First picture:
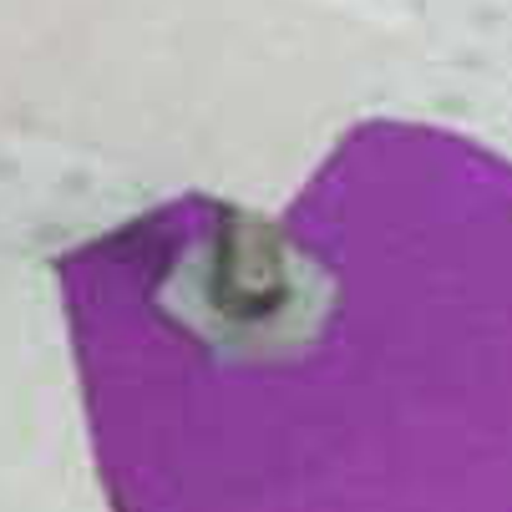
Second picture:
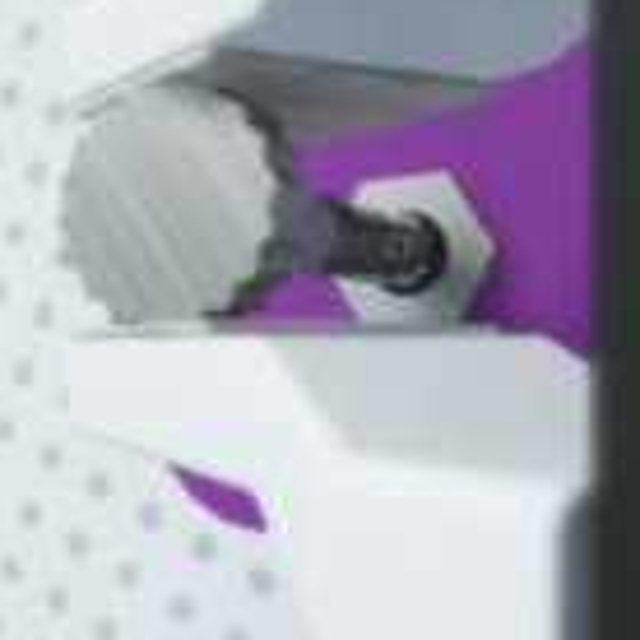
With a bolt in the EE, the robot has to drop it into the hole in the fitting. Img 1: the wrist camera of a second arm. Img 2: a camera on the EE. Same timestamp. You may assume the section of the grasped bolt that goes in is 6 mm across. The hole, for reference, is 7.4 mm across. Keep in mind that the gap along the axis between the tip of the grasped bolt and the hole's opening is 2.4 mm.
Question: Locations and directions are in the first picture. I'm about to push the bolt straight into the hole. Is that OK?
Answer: Yes. It's lined up and straight, so slide it straight in.
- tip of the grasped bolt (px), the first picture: (246, 269)
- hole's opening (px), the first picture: (247, 291)
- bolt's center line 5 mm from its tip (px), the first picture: (248, 223)
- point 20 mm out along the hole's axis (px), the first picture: (253, 99)
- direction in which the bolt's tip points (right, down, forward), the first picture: [0.05, 0.83, 0.56]
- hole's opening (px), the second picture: (406, 254)
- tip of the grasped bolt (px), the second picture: (398, 251)
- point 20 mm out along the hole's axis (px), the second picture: (310, 235)
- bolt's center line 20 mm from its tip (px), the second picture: (297, 231)
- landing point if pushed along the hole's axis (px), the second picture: (408, 253)
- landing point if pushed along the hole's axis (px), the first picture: (245, 291)

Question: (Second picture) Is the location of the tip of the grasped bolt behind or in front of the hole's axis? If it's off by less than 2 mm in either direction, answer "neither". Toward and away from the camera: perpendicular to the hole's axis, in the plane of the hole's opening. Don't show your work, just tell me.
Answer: neither
